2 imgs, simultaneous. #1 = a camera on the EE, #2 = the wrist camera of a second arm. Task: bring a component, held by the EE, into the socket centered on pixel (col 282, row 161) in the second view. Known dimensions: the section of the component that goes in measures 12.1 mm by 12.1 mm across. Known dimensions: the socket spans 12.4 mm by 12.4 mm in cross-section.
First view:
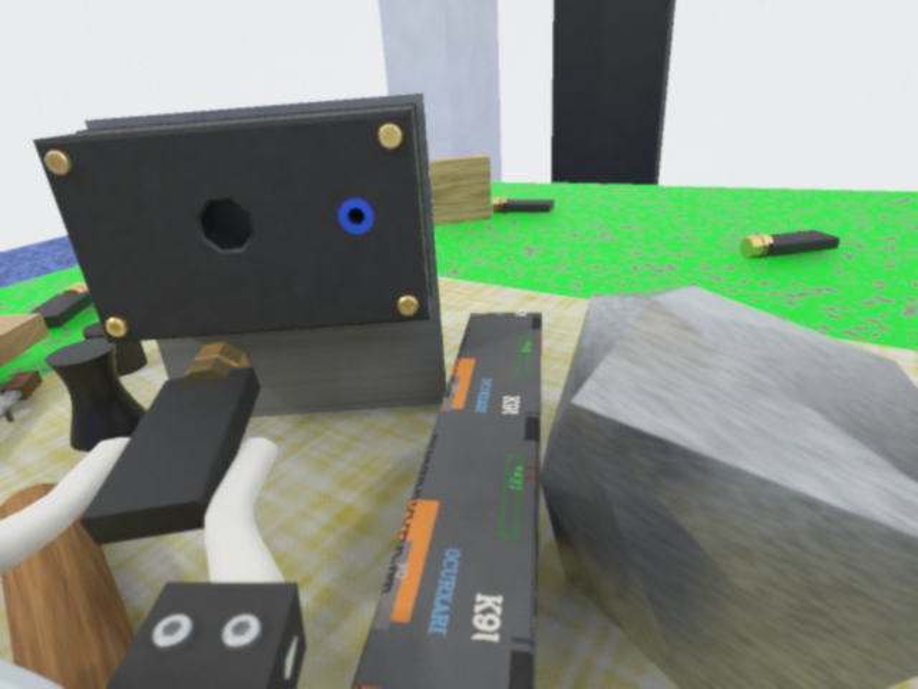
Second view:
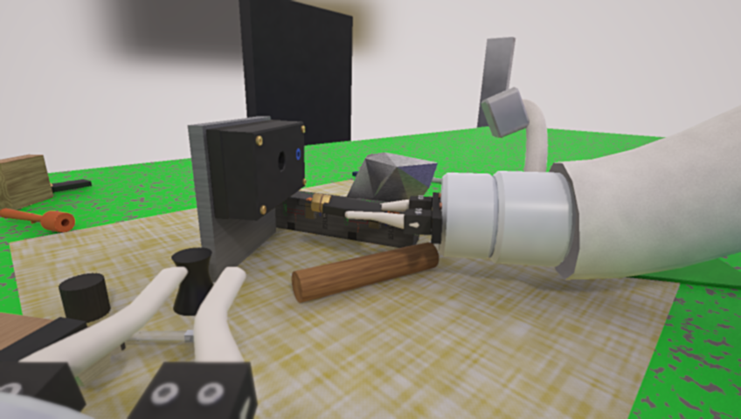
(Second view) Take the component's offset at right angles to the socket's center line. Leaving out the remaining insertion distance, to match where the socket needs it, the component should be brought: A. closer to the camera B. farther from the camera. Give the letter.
A

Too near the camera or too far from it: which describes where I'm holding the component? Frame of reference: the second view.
Too far from it.

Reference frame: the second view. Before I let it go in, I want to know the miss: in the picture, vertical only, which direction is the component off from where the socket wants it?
Down

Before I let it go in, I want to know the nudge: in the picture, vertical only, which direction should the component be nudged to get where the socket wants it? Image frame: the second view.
Up

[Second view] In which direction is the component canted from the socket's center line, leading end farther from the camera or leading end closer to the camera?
Closer

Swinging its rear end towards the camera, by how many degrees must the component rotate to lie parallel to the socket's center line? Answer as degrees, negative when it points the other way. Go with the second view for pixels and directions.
+4

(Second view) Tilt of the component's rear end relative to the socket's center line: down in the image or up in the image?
Down

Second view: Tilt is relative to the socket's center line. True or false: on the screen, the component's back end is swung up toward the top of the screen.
False
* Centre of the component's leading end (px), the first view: (223, 363)
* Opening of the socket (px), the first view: (225, 226)
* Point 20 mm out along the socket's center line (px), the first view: (195, 247)
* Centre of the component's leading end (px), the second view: (313, 201)
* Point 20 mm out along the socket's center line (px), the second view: (309, 162)
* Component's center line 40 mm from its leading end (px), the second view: (368, 211)
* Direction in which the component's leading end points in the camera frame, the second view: [-0.98, -0.17, 0.06]
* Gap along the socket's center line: 22.1 mm
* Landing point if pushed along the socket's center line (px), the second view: (283, 199)
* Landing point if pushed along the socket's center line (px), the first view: (250, 326)
